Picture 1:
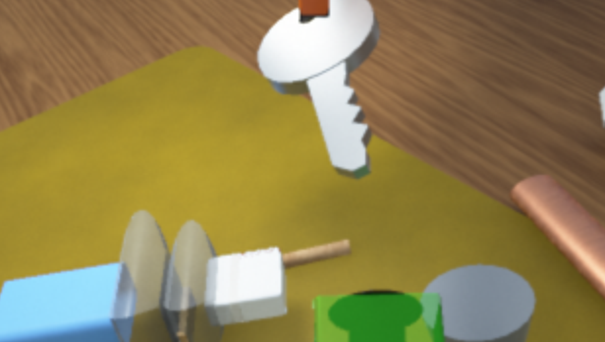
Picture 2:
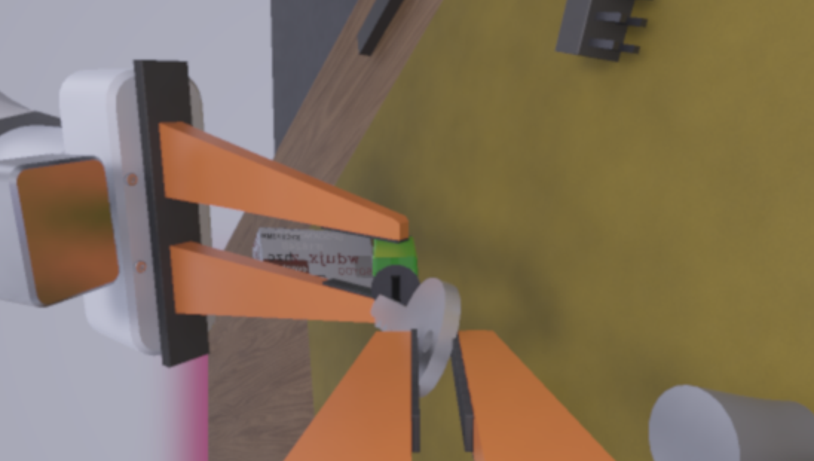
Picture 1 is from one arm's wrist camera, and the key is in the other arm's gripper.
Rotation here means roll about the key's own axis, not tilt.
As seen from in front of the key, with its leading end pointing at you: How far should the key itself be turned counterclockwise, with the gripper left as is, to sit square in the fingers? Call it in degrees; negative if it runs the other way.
-21
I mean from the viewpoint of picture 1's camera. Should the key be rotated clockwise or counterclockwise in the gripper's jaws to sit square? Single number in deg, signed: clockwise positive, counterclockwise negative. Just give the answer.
+21
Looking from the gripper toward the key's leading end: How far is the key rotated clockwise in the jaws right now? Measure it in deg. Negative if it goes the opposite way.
+21
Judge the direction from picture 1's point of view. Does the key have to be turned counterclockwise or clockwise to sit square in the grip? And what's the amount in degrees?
Clockwise, 21 degrees
